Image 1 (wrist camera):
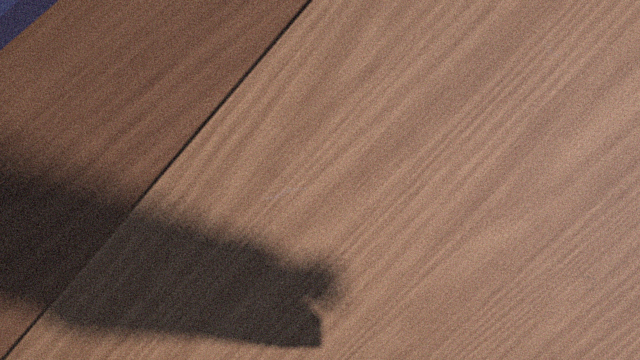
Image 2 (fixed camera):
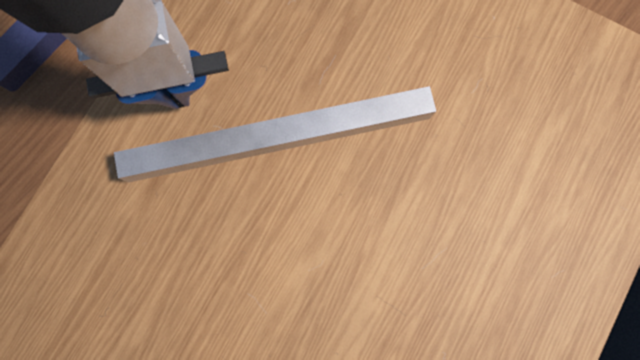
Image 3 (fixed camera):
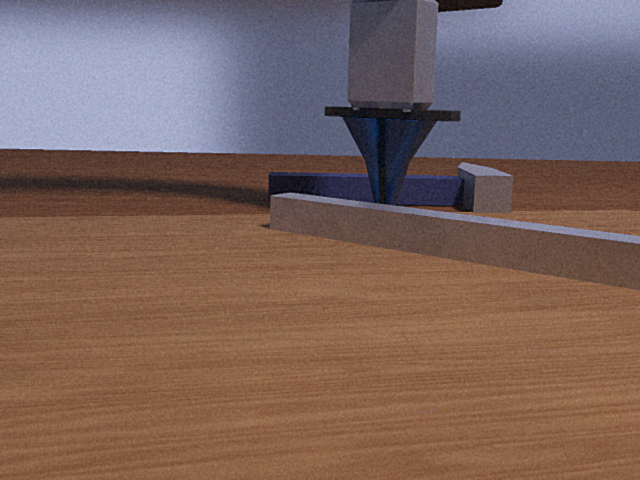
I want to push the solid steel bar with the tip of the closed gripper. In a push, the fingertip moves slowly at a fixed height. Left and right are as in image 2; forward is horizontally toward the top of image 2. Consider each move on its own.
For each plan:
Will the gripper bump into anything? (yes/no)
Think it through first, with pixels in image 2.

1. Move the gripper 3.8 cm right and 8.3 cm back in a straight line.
Path of the gripper's tip: (181, 101) to (230, 216)
Height above the table: 1.5 cm to 1.5 cm
After 2.4 cm, a finger hits the solid steel bar at (191, 136).
Answer: yes

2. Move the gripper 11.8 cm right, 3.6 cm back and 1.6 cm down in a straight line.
Path of the gripper's tip: (181, 101) to (342, 154)
Height above the table: 1.5 cm to -0.1 cm
After 4.6 cm, a finger hits the solid steel bar at (235, 127).
Answer: yes

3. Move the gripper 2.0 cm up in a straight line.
Path of the gripper's tip: (181, 101) to (173, 93)
Height above the table: 1.5 cm to 3.5 cm
Nothing is in the way.
Answer: no
